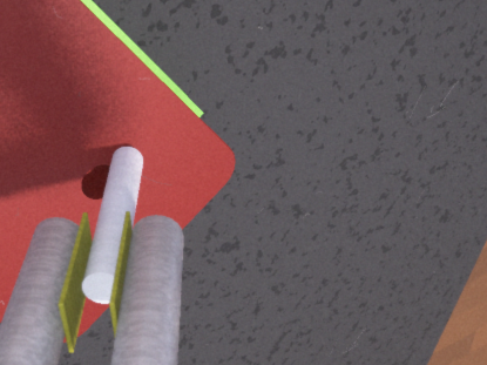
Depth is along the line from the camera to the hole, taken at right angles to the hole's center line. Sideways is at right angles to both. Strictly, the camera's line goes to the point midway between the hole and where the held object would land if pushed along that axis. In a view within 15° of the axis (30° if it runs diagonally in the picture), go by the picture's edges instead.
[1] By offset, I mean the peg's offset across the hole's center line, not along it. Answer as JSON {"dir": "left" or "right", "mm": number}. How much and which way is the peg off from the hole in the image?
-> {"dir": "right", "mm": 9.9}
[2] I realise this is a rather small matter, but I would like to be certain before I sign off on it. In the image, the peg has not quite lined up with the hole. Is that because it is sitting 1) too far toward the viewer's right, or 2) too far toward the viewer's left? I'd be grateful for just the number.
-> 1
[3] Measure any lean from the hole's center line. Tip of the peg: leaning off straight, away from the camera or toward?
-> Away
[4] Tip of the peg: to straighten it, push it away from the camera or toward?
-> Toward
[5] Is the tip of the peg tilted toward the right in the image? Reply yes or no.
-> yes
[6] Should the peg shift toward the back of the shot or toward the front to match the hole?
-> Toward the back
